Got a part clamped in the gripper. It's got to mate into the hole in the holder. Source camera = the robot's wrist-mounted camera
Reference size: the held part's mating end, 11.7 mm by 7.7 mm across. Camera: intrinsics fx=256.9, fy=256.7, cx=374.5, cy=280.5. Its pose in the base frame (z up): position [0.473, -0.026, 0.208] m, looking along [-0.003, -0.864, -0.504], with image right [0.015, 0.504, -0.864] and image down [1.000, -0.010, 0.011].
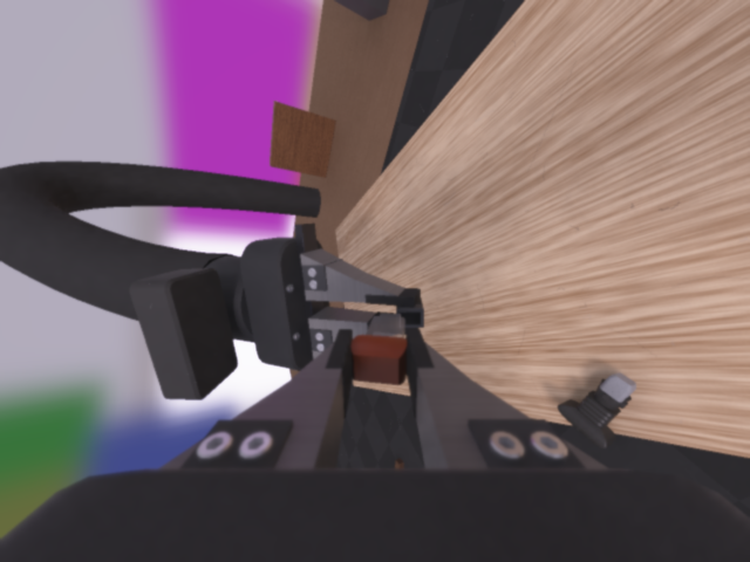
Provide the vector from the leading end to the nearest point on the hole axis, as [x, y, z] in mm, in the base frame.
[0.2, 6.6, -9.2]

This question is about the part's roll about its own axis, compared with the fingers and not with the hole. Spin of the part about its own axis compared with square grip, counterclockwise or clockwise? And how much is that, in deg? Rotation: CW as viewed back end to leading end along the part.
0 degrees

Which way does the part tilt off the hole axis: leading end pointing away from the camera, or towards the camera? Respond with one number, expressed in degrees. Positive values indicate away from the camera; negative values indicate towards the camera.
-1

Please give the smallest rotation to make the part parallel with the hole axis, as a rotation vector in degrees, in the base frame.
[-5, 0, 2]

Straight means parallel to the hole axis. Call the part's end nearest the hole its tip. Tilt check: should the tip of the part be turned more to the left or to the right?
left

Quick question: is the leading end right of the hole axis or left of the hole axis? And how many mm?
Left, 11.4 mm

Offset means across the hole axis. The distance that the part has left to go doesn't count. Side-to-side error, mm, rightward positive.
-11.4 mm

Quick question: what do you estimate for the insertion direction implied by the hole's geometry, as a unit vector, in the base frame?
[-0.25, -0.78, -0.57]
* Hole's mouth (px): (410, 318)
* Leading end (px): (390, 319)
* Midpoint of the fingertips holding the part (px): (379, 349)
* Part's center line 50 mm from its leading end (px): (376, 369)
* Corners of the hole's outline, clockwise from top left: (399, 312), (420, 312), (420, 324), (400, 325)
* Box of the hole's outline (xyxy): [399, 312, 420, 325]
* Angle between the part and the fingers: 10 degrees
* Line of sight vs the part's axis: 25 degrees
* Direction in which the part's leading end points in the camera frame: [0.18, -0.27, 0.95]
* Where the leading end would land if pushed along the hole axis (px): (390, 318)
